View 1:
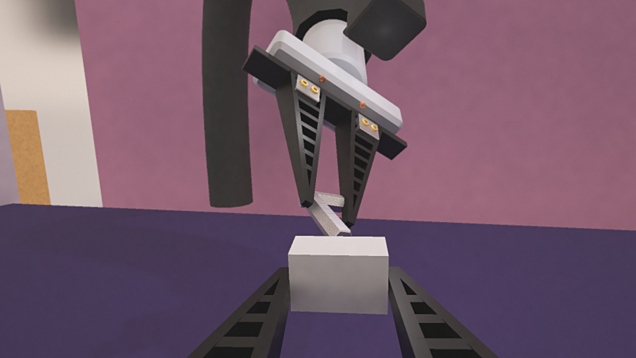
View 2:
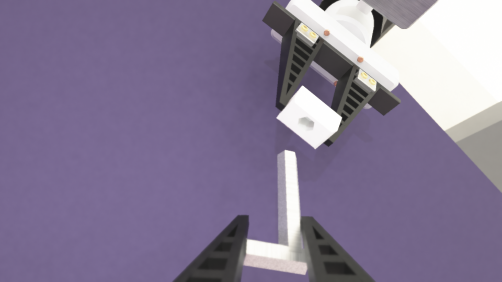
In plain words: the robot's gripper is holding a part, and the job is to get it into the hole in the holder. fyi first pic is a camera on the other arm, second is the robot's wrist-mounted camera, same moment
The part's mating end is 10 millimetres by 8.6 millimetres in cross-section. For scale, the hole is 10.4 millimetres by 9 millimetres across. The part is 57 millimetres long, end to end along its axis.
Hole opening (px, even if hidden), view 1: (340, 257)
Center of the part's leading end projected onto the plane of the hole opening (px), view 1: (340, 269)
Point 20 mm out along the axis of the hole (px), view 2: (295, 144)
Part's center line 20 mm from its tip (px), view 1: (328, 221)
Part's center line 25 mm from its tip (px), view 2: (288, 198)
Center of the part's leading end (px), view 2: (286, 155)
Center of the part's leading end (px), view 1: (342, 240)

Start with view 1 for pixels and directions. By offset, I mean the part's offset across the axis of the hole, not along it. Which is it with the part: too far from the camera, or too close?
Too far from the camera, 4.6 mm.

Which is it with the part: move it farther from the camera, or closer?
Move it closer to the camera, 4.6 mm.
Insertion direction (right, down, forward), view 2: [0.41, -0.56, 0.72]

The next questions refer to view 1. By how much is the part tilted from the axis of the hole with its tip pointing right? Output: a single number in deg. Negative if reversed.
+22

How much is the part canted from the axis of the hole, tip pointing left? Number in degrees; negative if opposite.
-22
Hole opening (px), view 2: (305, 124)

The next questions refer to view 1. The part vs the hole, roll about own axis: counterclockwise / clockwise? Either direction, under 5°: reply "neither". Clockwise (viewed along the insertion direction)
Counterclockwise
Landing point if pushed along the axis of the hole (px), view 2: (301, 129)

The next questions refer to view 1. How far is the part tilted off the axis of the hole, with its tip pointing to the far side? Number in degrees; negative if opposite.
+2

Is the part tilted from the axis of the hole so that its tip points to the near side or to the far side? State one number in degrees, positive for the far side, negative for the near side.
+2
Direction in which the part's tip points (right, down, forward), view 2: [0.06, -0.71, 0.70]
